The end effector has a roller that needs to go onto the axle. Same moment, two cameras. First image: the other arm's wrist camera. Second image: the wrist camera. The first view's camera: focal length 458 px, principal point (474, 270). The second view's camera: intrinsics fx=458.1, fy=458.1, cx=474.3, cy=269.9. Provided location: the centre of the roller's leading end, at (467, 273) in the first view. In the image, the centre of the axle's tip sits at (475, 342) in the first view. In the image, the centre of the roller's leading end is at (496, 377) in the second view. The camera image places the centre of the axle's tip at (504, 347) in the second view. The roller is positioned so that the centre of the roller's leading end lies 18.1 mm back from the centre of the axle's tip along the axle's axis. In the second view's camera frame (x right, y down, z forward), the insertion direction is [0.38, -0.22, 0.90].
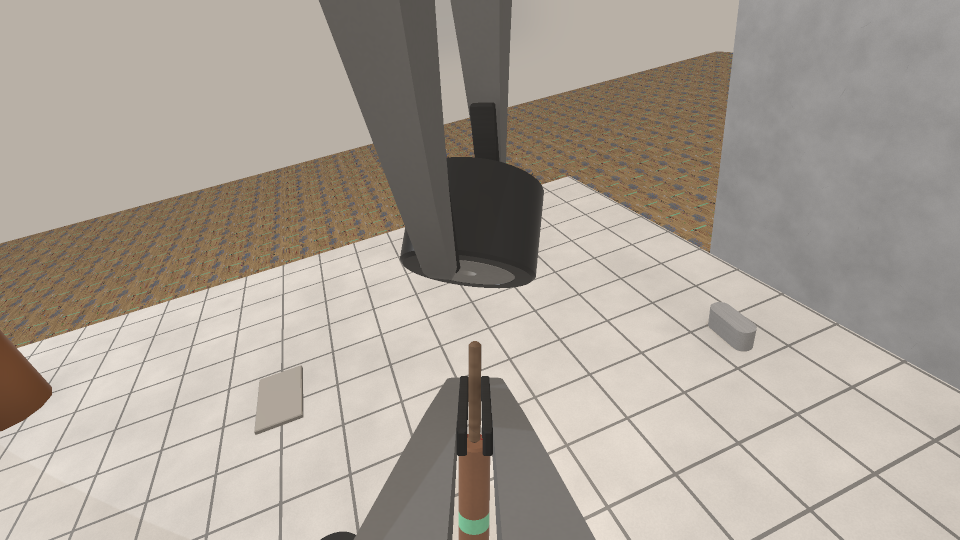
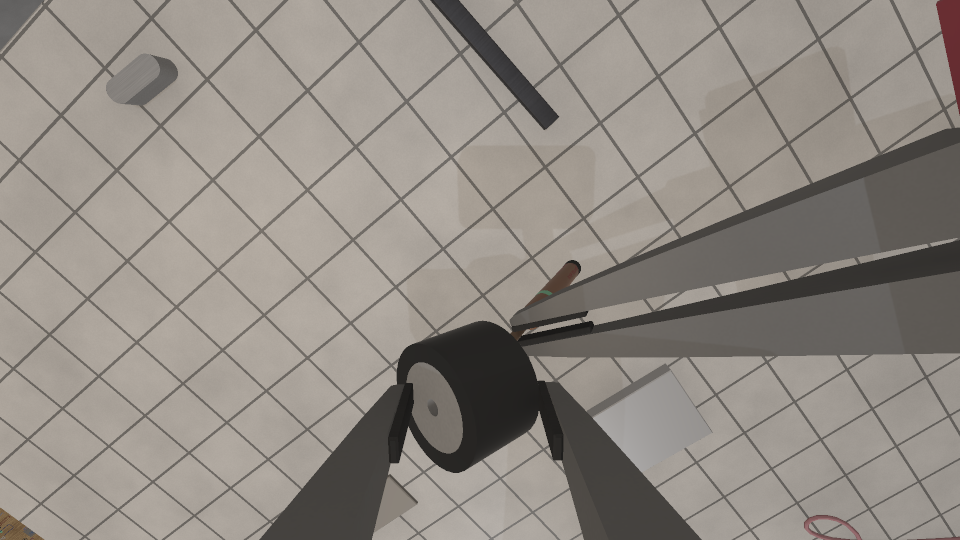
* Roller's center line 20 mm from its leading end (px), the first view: (477, 193)
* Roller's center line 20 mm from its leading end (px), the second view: (436, 405)
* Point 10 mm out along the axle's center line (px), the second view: (493, 360)
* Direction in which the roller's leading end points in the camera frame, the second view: [0.75, -0.19, 0.64]
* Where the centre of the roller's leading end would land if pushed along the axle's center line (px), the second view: (516, 351)
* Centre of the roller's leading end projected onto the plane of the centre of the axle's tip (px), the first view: (467, 347)

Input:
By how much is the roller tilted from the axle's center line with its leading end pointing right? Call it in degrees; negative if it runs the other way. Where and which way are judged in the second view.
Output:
26

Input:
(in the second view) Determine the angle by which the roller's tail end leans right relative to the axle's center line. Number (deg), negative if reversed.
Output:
-26
